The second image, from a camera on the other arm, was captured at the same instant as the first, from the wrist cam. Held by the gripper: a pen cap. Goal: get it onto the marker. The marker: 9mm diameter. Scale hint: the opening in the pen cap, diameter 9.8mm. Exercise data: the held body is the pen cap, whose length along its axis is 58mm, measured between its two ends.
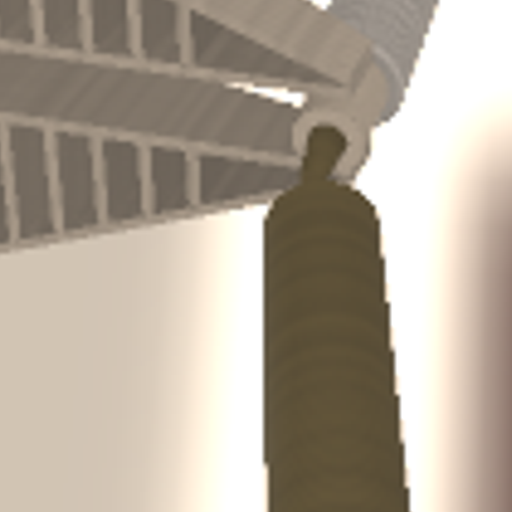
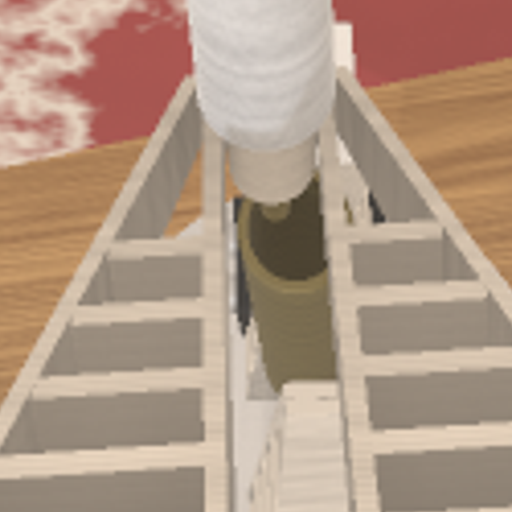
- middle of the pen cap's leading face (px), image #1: [321, 227]
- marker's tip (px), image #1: [311, 180]
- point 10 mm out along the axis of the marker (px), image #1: [285, 241]
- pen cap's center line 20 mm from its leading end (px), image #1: [329, 370]
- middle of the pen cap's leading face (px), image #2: [295, 226]
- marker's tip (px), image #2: [275, 207]
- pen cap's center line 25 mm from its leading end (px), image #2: [301, 290]
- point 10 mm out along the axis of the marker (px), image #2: [280, 267]
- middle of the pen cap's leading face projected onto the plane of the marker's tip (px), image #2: [291, 171]
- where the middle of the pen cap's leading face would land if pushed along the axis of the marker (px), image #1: [343, 171]
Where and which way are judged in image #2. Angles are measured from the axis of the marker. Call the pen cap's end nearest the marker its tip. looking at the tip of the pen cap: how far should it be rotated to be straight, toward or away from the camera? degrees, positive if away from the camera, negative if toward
+17°
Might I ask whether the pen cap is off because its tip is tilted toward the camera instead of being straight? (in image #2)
Yes
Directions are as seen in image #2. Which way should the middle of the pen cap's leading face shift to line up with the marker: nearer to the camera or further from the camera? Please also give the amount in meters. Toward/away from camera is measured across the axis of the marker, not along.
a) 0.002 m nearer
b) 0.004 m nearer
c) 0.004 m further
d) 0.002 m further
b
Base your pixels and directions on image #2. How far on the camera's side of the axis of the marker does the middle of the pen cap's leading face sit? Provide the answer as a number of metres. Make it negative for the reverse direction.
-0.004
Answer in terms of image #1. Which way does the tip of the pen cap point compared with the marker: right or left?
Left
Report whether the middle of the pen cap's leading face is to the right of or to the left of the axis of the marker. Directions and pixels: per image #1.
right
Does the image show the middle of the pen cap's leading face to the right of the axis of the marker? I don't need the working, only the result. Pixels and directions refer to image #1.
yes
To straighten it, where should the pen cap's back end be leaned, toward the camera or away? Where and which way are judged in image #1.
It should be leaned away from the camera.
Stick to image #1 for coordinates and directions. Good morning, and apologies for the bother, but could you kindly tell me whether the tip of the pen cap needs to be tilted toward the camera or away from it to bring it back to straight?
Toward
